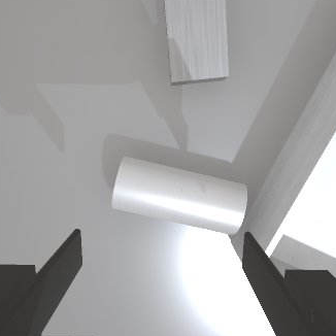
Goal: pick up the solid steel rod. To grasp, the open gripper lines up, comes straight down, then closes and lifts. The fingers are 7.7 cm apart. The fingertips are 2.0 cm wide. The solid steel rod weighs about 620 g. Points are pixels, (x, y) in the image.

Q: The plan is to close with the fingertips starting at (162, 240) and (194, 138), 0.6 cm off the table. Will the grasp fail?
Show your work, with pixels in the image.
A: Way in: clear.
The fingers overlap it by 2.9 cm from their tips.
Width at the pads: 3.5 cm
Once gripped, the pads press on it head-on.
Weight: about 620 g
Center of mass: (178, 196), 0.0 cm horizontally from the middle of where it's gripped
The pads can hold that.
Answer: No
